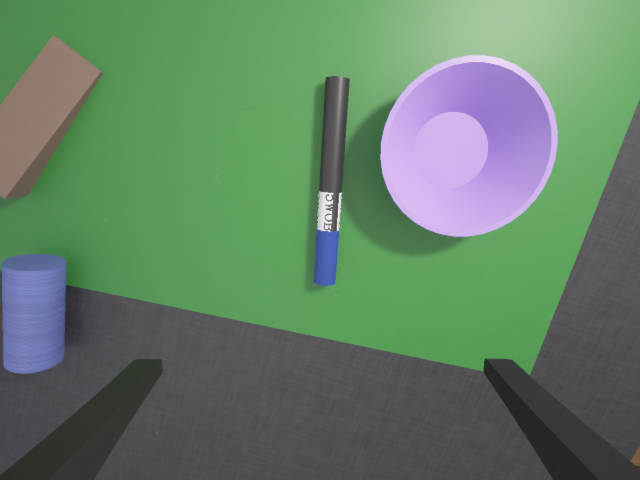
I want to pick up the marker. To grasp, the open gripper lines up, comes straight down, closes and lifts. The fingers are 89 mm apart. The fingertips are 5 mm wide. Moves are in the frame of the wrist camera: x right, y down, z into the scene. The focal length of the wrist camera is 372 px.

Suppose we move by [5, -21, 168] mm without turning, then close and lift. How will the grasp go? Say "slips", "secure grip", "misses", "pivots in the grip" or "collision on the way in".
secure grip

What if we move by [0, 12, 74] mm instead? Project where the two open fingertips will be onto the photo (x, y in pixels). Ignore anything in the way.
[228, 337] and [415, 337]
